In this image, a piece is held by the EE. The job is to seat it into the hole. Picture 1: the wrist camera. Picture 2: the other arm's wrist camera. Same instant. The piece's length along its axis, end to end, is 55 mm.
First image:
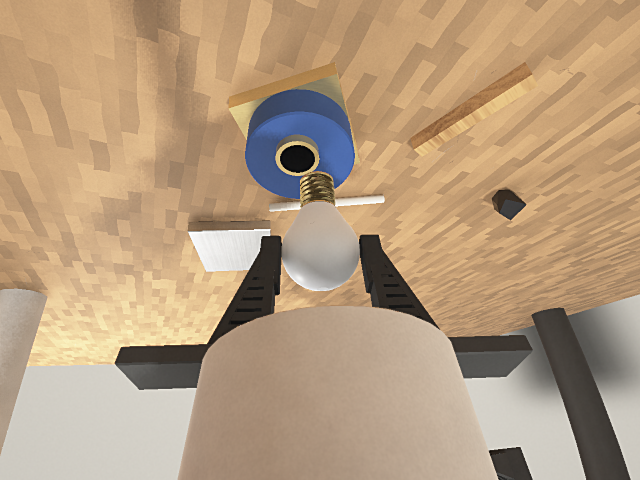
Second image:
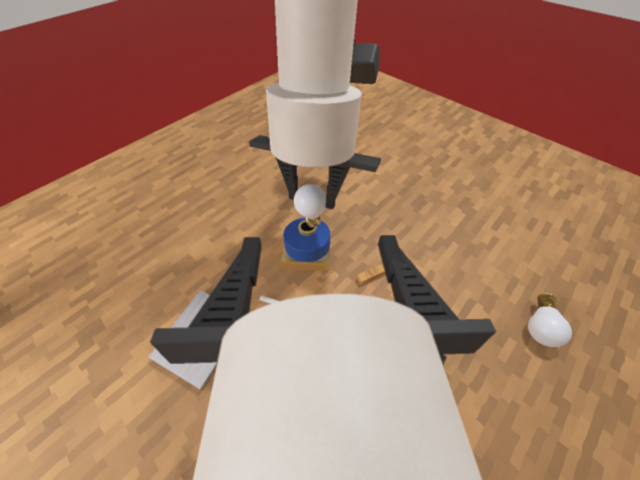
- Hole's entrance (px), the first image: [297, 159]
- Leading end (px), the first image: [316, 180]
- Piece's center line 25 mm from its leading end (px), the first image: [319, 226]
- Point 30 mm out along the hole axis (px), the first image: [297, 202]
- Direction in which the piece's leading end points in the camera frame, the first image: [-0.05, -0.91, 0.42]
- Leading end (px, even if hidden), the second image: [313, 221]
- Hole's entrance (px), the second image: [307, 226]
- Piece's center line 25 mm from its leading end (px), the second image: [311, 208]
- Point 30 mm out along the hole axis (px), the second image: [306, 207]
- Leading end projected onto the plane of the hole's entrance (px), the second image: [313, 229]
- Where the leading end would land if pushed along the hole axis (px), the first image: [315, 162]
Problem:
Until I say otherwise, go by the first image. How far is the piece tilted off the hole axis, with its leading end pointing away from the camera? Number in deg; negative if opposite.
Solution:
-12
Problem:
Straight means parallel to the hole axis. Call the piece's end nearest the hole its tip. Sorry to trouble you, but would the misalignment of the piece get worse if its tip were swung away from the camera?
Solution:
No
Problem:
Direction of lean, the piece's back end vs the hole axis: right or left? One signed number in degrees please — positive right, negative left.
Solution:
0
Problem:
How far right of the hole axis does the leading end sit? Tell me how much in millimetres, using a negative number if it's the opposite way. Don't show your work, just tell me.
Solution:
9
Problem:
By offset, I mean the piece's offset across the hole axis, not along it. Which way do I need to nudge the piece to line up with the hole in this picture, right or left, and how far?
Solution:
Left, 9 mm
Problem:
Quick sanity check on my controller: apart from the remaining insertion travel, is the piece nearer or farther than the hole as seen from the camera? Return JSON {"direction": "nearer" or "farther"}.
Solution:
{"direction": "farther"}
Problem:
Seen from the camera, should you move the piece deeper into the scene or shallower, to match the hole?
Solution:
Shallower
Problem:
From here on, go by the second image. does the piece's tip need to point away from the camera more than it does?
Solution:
no
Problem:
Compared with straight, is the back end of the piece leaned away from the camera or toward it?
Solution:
Toward the camera
